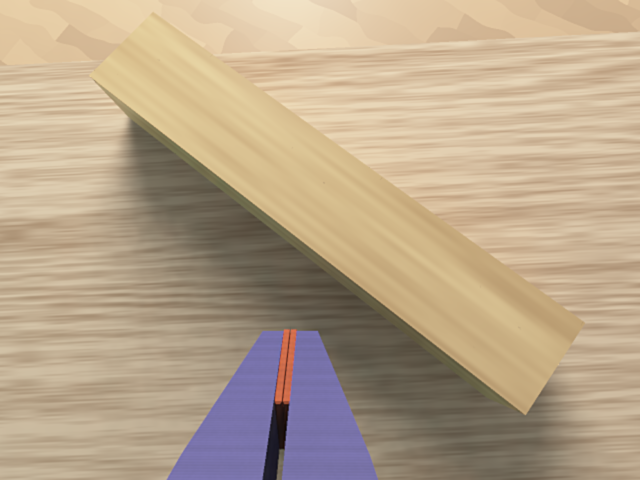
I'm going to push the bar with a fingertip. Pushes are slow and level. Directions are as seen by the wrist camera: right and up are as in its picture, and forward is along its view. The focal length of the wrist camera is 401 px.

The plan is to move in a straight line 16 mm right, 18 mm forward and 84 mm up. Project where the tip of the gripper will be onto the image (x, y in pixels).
(344, 75)

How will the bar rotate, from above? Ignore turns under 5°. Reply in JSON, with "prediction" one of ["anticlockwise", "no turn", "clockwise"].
{"prediction": "anticlockwise"}
